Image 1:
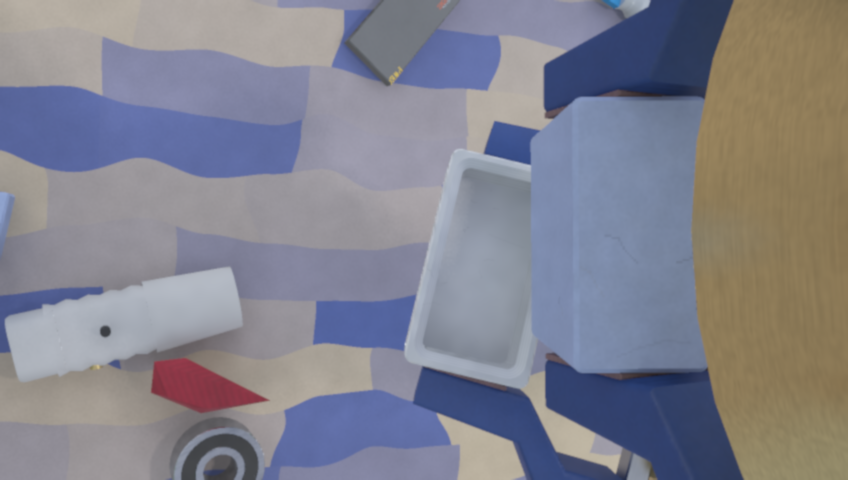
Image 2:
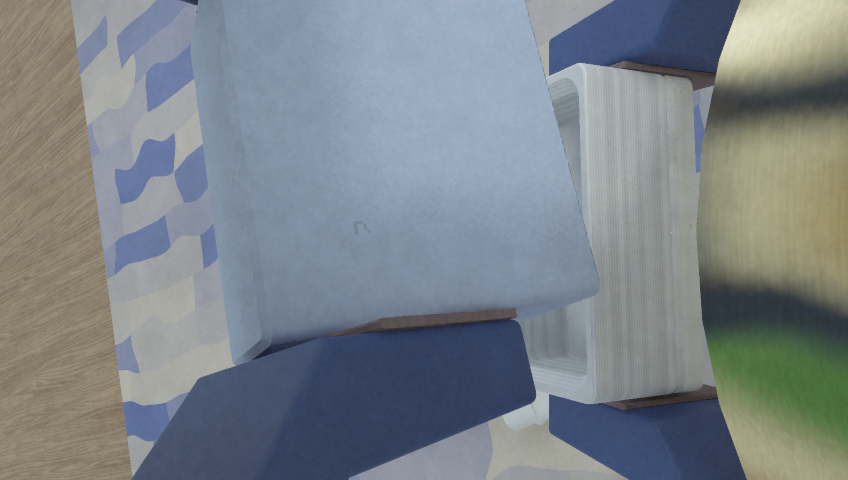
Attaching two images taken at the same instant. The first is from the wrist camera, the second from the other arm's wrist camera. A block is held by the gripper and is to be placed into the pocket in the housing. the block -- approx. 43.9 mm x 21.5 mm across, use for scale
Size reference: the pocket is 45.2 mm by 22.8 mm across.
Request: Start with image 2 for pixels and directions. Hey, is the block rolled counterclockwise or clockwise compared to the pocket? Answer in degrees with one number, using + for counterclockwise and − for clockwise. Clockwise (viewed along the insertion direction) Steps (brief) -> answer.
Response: Across its leading end, its midline runs from (485, 24) to (554, 304)
Matched to the pocket, that would run from (503, 8) to (533, 307)
So it's rolled about 14° counterclockwise
Final answer: 14
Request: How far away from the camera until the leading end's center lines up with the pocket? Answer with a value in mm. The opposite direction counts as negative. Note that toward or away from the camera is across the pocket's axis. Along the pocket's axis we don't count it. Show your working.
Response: Leading end at (518, 157), pocket at (532, 236)
Gap along the axis ≈ 13.1 mm
Pushed straight in, it lands at (592, 162)
Its miss has a component of 56.7 px toward the camera
Scale that way ≈ 3.83 px/mm
Offset = 56.7 / 3.83 = 14.8 mm
Final answer: 14.8
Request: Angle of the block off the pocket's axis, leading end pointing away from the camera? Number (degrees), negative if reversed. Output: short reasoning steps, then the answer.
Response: Leading end at (518, 157)
30 mm back along its center line: (311, 165)
If it were straight, that would be at (310, 143)
The difference has a component of 0.8 px toward the camera
At about 2.28 px/mm, that's 0.8 / 2.28 = 0.4 mm
Its tail end leans asin(0.4 / 30) = 1° that way, so its leading end points away from the camera
Final answer: 1
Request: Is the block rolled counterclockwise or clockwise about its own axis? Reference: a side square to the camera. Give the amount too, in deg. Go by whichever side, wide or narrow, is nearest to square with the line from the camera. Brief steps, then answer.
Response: Across its leading end, its midline runs from (485, 24) to (554, 304)
Square to the camera, that would run from (515, 1) to (521, 305)
So it's rolled about 22° counterclockwise
Final answer: counterclockwise, 22°
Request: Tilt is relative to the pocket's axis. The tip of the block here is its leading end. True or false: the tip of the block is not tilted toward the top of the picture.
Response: False
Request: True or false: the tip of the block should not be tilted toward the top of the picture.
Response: True
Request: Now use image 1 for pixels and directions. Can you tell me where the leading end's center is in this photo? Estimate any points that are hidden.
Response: (579, 236)
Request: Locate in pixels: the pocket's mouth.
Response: (489, 266)
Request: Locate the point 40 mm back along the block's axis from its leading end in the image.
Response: (640, 234)
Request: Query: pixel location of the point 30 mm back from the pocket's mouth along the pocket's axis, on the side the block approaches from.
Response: (509, 259)
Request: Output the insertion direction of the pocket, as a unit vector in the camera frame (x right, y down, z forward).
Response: [-0.03, 0.09, 1.00]
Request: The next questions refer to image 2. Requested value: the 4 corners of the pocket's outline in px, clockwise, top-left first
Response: (494, 119), (570, 88), (579, 379), (500, 362)
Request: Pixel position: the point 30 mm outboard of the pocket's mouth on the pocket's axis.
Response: (366, 235)
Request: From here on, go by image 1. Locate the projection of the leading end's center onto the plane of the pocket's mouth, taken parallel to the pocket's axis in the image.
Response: (565, 241)
